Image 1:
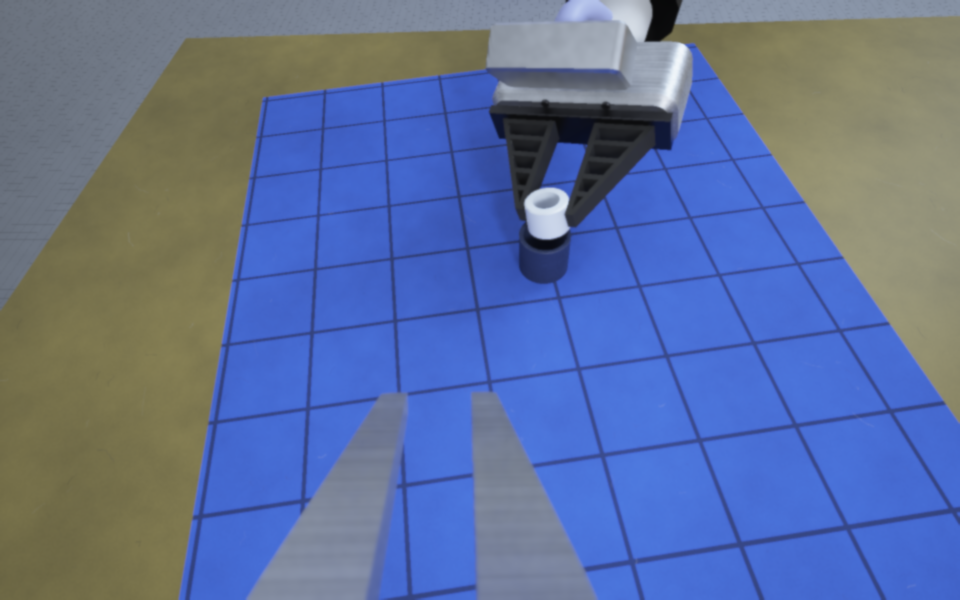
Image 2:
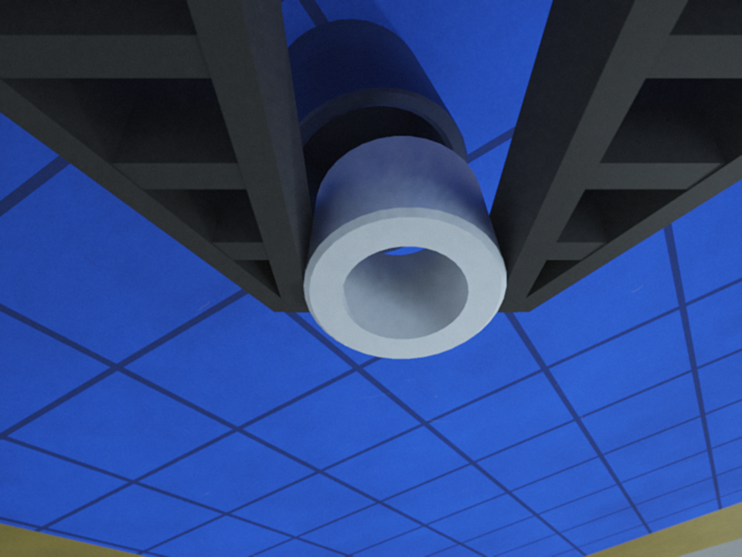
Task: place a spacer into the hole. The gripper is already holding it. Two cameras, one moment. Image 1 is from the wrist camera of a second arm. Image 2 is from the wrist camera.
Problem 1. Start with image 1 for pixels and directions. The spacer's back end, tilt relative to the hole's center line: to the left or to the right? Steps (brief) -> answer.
Leading end at (549, 225)
10 mm back along its center line: (547, 210)
If it were straight, that would be at (550, 211)
The difference has a component of 2.8 px to the left
At about 1.92 px/mm, that's 2.8 / 1.92 = 1.5 mm
Its back end leans asin(1.5 / 10) = 9° that way, so its leading end points to the right
Answer: left
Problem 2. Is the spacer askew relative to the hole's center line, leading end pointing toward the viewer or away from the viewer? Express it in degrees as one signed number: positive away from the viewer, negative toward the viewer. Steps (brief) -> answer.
Leading end at (549, 225)
10 mm back along its center line: (547, 210)
If it were straight, that would be at (550, 211)
The difference has a component of 1.5 px away from the viewer
At about 1.36 px/mm, that's 1.5 / 1.36 = 1.1 mm
Its back end leans asin(1.1 / 10) = 6° that way, so its leading end points toward the viewer
Answer: -6
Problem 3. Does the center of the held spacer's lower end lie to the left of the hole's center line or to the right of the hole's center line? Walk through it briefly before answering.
Leading end at (549, 225), hole at (545, 233)
Gap along the axis ≈ 7.5 mm
Pushed straight in, it lands at (548, 234)
Its miss has a component of 3.7 px to the right
Scale that way ≈ 1.84 px/mm
Offset = 3.7 / 1.84 = 2.0 mm
Answer: right
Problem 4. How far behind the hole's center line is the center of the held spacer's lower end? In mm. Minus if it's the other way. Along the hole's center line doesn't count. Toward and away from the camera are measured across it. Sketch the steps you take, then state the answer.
Image 1: leading end at (549, 225), hole at (545, 233)
Image 2: leading end at (398, 214), hole at (373, 184)
Let g be the gap along the axis, d the offset away from image 1's camera, and s the offset to the right in image 1
s ≈ 2.0 mm
In image 1 it looks 4.7 mm out along the axis: 0.69 g + 0.73 d = 4.7
In image 2 it looks 4.9 mm out along the axis: 0.58 g - 0.81 d - 0.03 s = 4.9
Solving: g = 7.6 mm, d = -0.7 mm
Answer: -0.7
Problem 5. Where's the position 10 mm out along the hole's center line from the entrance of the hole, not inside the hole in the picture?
(545, 220)
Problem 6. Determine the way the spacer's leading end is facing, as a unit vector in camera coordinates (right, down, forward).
[0.19, 0.68, 0.71]
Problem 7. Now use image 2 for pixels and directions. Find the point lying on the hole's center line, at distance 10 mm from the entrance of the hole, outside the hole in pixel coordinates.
(386, 226)
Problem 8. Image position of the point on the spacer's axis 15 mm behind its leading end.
(404, 287)
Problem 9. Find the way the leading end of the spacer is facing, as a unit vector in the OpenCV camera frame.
[0.00, -0.65, 0.76]
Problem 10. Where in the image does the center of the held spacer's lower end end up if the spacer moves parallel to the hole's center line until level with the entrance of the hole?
(387, 183)
